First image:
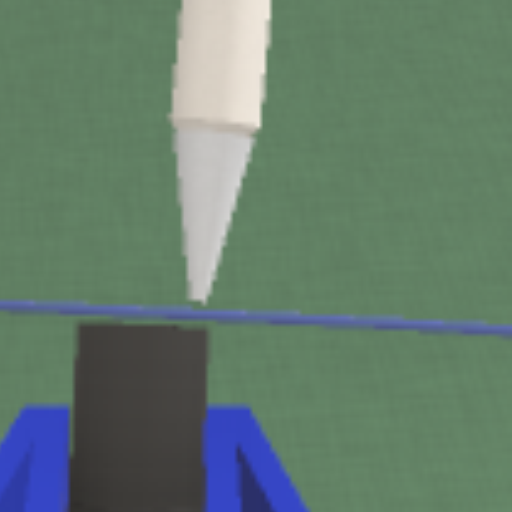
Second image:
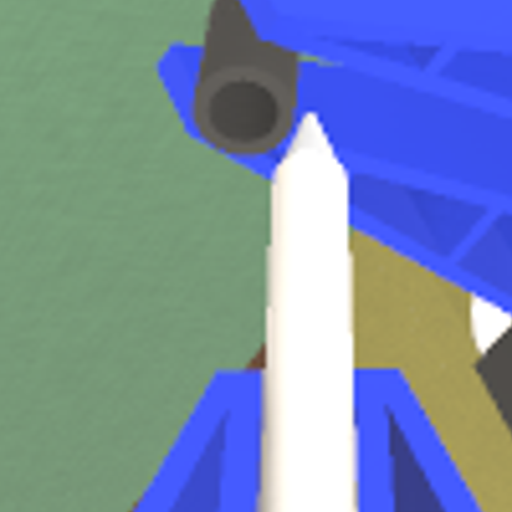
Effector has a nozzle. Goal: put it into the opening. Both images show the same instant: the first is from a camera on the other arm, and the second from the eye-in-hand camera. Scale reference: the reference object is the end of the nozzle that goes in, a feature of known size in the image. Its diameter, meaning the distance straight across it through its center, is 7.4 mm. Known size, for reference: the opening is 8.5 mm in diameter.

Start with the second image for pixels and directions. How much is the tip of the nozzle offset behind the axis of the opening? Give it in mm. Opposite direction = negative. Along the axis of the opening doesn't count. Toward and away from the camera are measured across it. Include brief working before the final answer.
The second image: tip at [310, 118], opening at [243, 111]
The first image: tip at [198, 301], opening at [143, 324]
Let g be the gap along the axis, d the offset away from the second image's camera, and s the offset to the right in the second image
s ≈ 8.0 mm
In the second image it looks -0.2 mm out along the axis: 0.5 g + 0.87 d - 0.03 s = -0.2
In the first image it looks 2.3 mm out along the axis: 1.0 g = 2.3
Solving: g = 2.3 mm, d = -1.3 mm
Answer: -1.3

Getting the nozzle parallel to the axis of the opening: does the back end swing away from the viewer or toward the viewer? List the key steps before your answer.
If it were straight, the nozzle would be seen about 30° from end-on
It's seen about 27° from end-on
Its back end leans 30 - 27 = 3° toward the viewer, so its tip points away from the viewer
Answer: Away

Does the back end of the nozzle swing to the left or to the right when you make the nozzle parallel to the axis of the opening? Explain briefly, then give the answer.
Tip at [310, 118]
50 mm back along its center line: [308, 358]
If it were straight, that would be at [291, 379]
The difference has a component of 15.2 px to the right
At about 10.44 px/mm, that's 15.2 / 10.44 = 1.5 mm
Its back end leans asin(1.5 / 50) = 2° that way, so its tip points to the left
Answer: Left

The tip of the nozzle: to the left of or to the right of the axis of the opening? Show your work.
Tip at [310, 118], opening at [243, 111]
Gap along the axis ≈ 2.3 mm
Pushed straight in, it lands at [310, 108]
Its miss has a component of 66.7 px to the right
Scale that way ≈ 8.3 px/mm
Offset = 66.7 / 8.3 = 8.0 mm
Answer: Right
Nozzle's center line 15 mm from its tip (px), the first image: [213, 136]
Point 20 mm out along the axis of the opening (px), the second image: [231, 200]
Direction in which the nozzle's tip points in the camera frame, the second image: [0.00, -0.36, 0.93]
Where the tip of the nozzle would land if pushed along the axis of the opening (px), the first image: [197, 327]

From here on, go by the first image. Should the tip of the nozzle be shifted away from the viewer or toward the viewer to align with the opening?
Away

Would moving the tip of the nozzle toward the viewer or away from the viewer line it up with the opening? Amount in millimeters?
6.4 mm away
